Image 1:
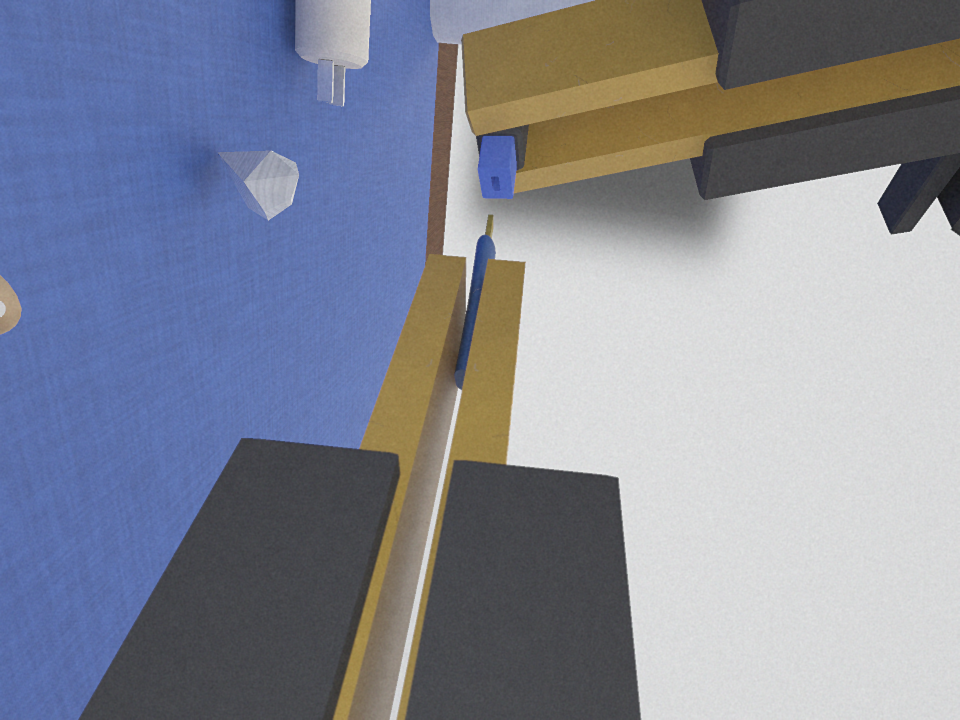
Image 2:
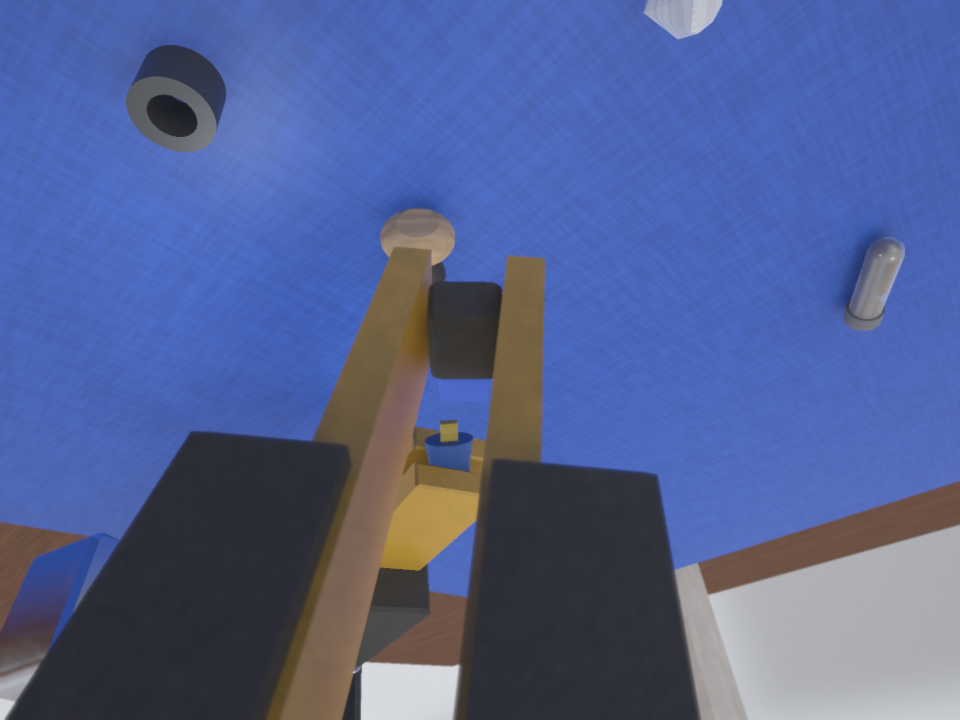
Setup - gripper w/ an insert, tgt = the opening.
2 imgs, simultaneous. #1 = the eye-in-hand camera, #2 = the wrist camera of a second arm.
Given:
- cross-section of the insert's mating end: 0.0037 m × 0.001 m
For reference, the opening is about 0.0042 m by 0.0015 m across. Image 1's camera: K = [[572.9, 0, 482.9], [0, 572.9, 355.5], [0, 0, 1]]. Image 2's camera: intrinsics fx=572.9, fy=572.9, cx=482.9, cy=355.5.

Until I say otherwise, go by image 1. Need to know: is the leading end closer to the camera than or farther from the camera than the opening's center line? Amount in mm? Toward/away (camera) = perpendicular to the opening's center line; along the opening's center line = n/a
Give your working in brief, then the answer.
Image 1: leading end at [490, 220], opening at [495, 183]
Image 2: leading end at [448, 422], opening at [463, 387]
Let g be the gap along the axis, d the offset away from image 1's camera, and s the offset to the right in image 1
s ≈ 0.1 mm
In image 1 it looks 6.5 mm out along the axis: 0.77 g + 0.64 d = 6.5
In image 2 it looks -3.0 mm across the axis (right is positive): 0.98 d + 0.2 s = -3.0
Solving: g = 11.0 mm, d = -3.1 mm
Answer: 3.1 mm closer

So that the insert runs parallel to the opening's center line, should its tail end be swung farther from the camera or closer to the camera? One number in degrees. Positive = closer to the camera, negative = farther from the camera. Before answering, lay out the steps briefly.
Leading end at [490, 220]
20 mm back along its center line: [475, 316]
If it were straight, that would be at [477, 316]
The difference has a component of 0.3 px farther from the camera
At about 2.64 px/mm, that's 0.3 / 2.64 = 0.1 mm
Its tail end leans asin(0.1 / 20) = 0° that way
Answer: 0

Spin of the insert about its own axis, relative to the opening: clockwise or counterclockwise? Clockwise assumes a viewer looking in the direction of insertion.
Clockwise

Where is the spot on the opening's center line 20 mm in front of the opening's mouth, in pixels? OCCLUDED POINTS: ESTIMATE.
[483, 270]

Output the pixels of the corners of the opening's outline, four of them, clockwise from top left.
[490, 176], [498, 176], [500, 190], [492, 190]

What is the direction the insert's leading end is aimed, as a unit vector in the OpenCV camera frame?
[0.14, -0.91, 0.38]

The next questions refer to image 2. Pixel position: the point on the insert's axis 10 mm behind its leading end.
[449, 446]

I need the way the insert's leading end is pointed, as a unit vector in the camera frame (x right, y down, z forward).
[0.04, -0.62, -0.78]

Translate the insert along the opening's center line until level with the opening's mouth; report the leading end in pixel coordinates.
[448, 390]

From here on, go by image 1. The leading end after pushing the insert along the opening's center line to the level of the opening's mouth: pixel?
[497, 173]

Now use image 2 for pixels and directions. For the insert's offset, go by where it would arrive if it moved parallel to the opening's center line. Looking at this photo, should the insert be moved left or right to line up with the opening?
It should be moved right.

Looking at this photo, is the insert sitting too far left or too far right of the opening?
It's sitting too far left.
